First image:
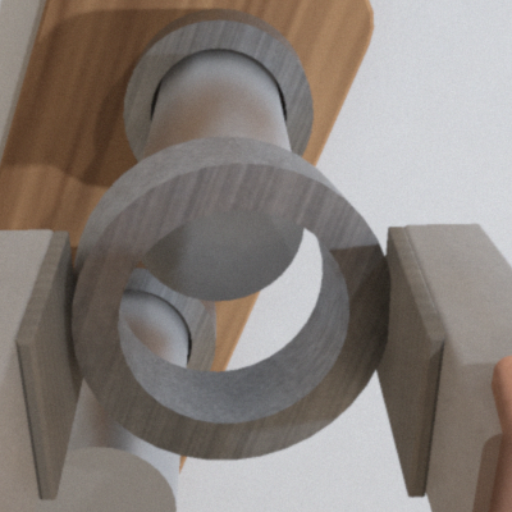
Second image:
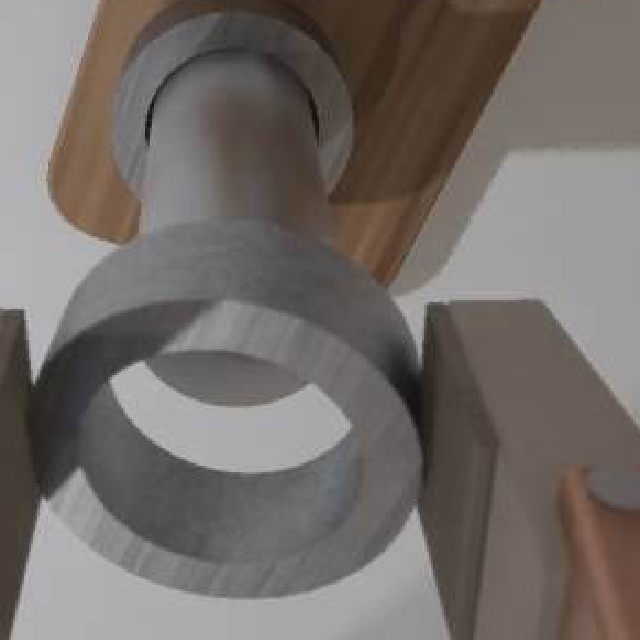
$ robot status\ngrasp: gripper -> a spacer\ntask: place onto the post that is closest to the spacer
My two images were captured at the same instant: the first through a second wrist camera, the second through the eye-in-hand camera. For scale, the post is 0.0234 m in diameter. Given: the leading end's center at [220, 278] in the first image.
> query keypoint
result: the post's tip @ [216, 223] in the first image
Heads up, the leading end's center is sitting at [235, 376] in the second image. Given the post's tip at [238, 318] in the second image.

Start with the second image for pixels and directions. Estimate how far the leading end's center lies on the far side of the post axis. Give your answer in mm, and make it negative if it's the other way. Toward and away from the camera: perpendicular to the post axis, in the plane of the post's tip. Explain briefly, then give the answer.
The second image: leading end at [235, 376], post at [238, 318]
The first image: leading end at [220, 278], post at [216, 223]
Let g be the gap along the axis, d the offset away from the second image's camera, and s the offset to the right in the second image
s ≈ -0.4 mm
In the second image it looks 5.6 mm out along the axis: 0.52 g + 0.85 d = 5.6
In the first image it looks 6.6 mm out along the axis: 0.38 g - 0.92 d + 0.05 s = 6.6
Solving: g = 13.5 mm, d = -1.6 mm
Answer: -1.6

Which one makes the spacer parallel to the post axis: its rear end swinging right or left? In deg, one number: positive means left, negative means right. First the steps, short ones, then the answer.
Leading end at [235, 376]
10 mm back along its center line: [222, 445]
If it were straight, that would be at [237, 440]
The difference has a component of 15.5 px left
At about 11.2 px/mm, that's 15.5 / 11.2 = 1.4 mm
Its rear end leans asin(1.4 / 10) = 8° that way, so its leading end points right
Answer: -8

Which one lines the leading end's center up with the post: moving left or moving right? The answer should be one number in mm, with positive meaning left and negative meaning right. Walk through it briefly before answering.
Leading end at [235, 376], post at [238, 318]
Gap along the axis ≈ 13.4 mm
Pushed straight on, it lands at [233, 305]
Its miss has a component of 3.9 px left
Scale that way ≈ 9.38 px/mm
Offset = 3.9 / 9.38 = 0.4 mm
Answer: -0.4

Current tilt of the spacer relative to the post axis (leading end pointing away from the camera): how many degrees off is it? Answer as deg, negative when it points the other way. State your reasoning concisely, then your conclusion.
If it were straight, the spacer would be seen about 34° from end-on
It's seen about 39° from end-on
Its rear end leans 39 - 34 = 5° farther from the camera, so its leading end points closer to the camera
Answer: -5
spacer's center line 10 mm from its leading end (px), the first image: [232, 312]
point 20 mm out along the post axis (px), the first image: [215, 291]
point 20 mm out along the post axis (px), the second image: [241, 431]
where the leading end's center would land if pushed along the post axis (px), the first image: [220, 234]
